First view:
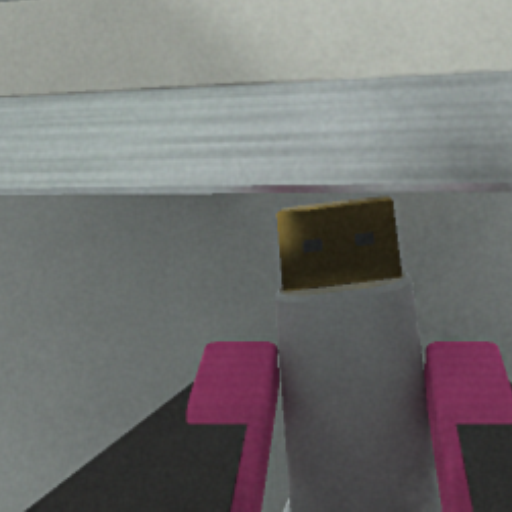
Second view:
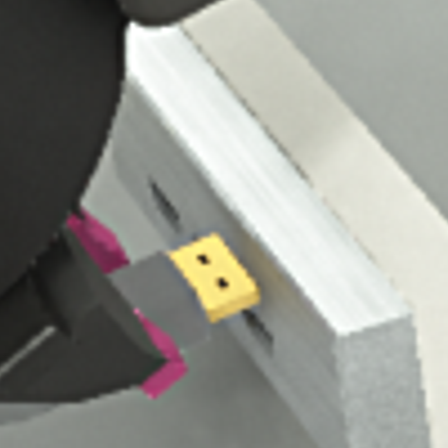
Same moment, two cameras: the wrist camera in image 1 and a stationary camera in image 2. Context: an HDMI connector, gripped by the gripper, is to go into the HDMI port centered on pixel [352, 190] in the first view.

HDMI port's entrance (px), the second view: [257, 329]
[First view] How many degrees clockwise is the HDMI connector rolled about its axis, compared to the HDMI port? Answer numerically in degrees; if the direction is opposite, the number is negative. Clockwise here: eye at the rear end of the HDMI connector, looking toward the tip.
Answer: 13.0
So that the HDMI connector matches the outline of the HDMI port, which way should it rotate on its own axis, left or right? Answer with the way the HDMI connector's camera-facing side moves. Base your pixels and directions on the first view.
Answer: Left
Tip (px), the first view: [335, 202]
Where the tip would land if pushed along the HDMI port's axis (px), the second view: [247, 268]
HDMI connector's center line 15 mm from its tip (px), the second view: [151, 310]
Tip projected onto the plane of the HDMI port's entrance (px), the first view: [335, 191]
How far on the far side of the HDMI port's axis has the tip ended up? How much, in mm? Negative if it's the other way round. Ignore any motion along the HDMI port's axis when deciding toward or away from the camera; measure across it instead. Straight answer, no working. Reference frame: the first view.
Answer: -11
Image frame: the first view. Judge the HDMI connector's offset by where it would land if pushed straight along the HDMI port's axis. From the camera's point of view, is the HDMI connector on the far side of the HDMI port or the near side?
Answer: The near side
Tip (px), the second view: [239, 271]
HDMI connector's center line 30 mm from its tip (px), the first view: [363, 483]
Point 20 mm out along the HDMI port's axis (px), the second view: [134, 367]
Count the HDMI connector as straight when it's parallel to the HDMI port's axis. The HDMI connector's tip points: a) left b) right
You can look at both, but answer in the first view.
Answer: a
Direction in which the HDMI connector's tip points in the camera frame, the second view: [0.85, -0.42, 0.33]
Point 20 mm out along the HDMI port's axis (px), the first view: [354, 347]
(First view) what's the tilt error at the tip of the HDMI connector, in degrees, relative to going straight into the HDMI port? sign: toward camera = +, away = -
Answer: +3.5°
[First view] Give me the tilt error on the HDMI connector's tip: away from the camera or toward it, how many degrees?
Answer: Toward the camera, 3.5°
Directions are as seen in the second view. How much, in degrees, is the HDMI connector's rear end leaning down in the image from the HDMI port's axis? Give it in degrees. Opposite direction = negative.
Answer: 6.7
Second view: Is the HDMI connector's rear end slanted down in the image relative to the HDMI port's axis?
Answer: Yes
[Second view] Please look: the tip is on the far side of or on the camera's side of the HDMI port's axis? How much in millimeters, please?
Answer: Camera's side, 6 mm
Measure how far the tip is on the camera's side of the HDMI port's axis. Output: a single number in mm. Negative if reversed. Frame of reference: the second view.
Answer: 6
